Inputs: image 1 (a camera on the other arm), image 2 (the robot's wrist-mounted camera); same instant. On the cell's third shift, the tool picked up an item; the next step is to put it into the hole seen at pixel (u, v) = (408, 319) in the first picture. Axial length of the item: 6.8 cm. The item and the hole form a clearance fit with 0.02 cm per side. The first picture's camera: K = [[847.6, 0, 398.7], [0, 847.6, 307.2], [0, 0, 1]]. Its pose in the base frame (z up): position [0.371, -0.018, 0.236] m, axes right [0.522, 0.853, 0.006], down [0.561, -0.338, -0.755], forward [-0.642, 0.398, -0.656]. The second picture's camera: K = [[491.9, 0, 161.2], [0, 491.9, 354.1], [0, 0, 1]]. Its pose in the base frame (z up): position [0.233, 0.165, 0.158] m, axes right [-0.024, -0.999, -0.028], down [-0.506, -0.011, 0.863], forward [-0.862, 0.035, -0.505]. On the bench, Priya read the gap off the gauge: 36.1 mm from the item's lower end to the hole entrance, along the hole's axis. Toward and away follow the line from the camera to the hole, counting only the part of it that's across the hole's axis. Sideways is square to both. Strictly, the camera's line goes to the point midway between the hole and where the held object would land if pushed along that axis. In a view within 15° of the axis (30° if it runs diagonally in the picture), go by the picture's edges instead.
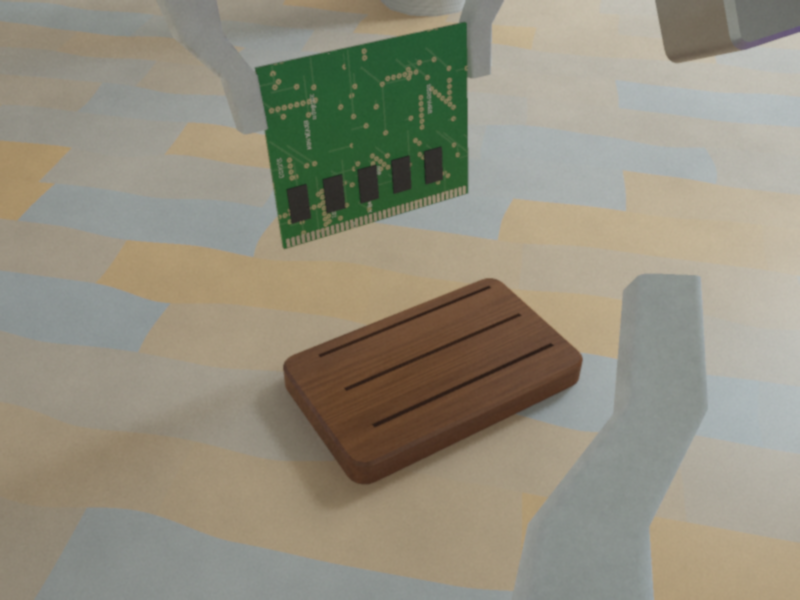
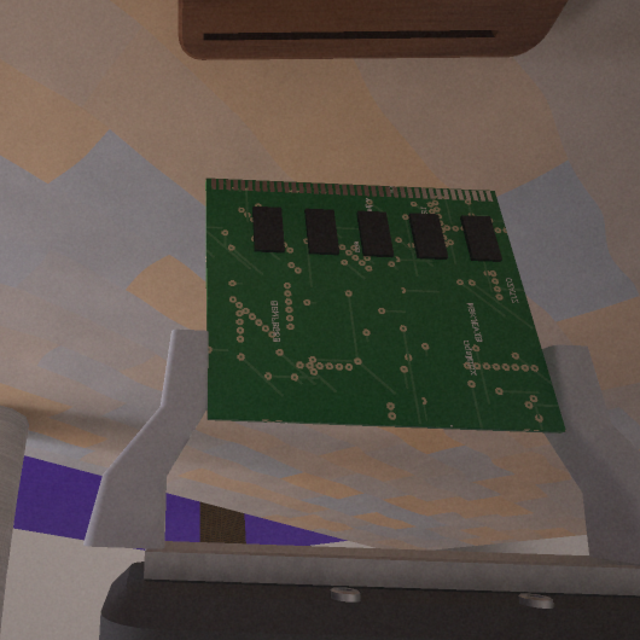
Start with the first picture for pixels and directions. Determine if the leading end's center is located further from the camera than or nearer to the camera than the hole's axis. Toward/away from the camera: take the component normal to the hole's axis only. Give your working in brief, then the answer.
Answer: The first picture: leading end at [379, 219], hole at [408, 319]
The second picture: leading end at [349, 185], hole at [348, 35]
Let g be the gap along the axis, d the offset away from the first picture's camera, and s the offset to the right in the first picture
s ≈ -11.6 mm
In the first picture it looks 38.5 mm out along the axis: 0.75 g + 0.67 d + 0.02 s = 38.5
In the second picture it looks -10.5 mm across the axis (right is positive): -0.89 d - 0.45 s = -10.5
Solving: g = 35.9 mm, d = 17.7 mm
=> Further
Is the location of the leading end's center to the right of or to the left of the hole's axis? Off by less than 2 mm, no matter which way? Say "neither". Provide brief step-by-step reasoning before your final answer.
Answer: Leading end at [379, 219], hole at [408, 319]
Gap along the axis ≈ 36.1 mm
Pushed straight in, it lands at [380, 291]
Its miss has a component of 28.6 px to the left
Scale that way ≈ 2.46 px/mm
Offset = 28.6 / 2.46 = 11.6 mm
=> Left
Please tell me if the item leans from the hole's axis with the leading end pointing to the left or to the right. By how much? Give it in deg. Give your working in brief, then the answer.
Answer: Leading end at [379, 219]
50 mm back along its center line: [369, 95]
If it were straight, that would be at [378, 101]
The difference has a component of 8.7 px to the left
At about 2.85 px/mm, that's 8.7 / 2.85 = 3.1 mm
Its tail end leans asin(3.1 / 50) = 4° that way, so its leading end points to the right
=> Right, 4°
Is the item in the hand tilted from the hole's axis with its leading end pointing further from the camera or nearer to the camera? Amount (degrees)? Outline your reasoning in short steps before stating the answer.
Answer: Leading end at [379, 219]
50 mm back along its center line: [369, 95]
If it were straight, that would be at [378, 101]
The difference has a component of 7.5 px further from the camera
At about 1.34 px/mm, that's 7.5 / 1.34 = 5.6 mm
Its tail end leans asin(5.6 / 50) = 6° that way, so its leading end points nearer to the camera
=> Nearer, 6°
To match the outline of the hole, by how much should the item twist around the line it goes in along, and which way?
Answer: Anticlockwise, 3°.
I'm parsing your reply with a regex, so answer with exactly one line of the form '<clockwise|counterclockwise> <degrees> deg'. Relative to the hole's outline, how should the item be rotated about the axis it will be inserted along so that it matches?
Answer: counterclockwise 3 deg
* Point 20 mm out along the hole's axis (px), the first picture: [409, 280]
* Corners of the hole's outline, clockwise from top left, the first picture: [321, 353], [486, 286], [488, 289], [323, 356]
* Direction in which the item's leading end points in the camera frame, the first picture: [0.06, 0.82, 0.57]
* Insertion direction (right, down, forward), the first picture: [-0.01, 0.76, 0.66]
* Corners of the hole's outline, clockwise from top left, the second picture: [209, 33], [493, 29], [489, 37], [208, 40]
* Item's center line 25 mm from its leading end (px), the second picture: [361, 262]
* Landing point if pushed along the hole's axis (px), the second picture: [330, 106]
